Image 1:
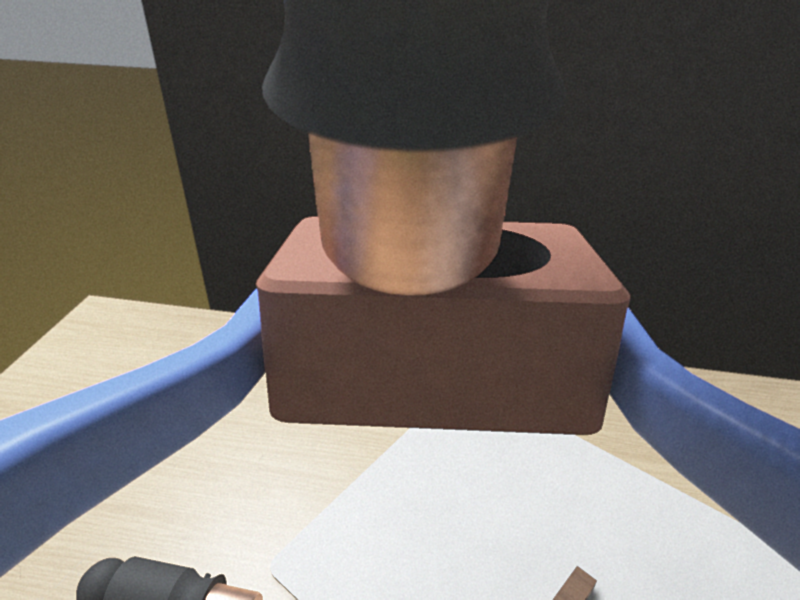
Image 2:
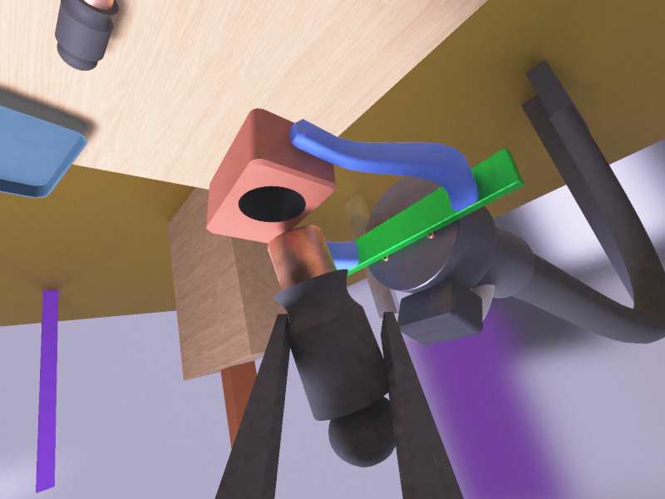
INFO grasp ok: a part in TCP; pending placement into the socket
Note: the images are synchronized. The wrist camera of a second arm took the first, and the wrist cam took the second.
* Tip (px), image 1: [410, 238]
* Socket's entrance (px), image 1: [470, 248]
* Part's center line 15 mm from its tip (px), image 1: [412, 138]
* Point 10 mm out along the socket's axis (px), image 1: [475, 189]
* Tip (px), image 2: [294, 237]
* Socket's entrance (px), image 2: [272, 205]
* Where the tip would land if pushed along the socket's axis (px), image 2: [293, 224]
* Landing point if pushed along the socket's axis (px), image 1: [408, 280]
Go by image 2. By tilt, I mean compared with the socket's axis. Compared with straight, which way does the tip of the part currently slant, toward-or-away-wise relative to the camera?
Toward the camera
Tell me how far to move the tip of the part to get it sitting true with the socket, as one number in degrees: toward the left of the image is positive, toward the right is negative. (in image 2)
-16°
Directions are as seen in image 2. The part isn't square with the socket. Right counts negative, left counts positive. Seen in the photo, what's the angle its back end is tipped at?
-16°
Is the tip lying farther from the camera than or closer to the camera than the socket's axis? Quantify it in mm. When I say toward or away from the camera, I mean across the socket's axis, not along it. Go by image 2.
16 mm farther
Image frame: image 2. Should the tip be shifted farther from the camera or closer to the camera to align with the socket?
Closer
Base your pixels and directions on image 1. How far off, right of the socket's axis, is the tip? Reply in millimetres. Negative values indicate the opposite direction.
-9
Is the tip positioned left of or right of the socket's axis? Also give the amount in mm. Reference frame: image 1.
9 mm left
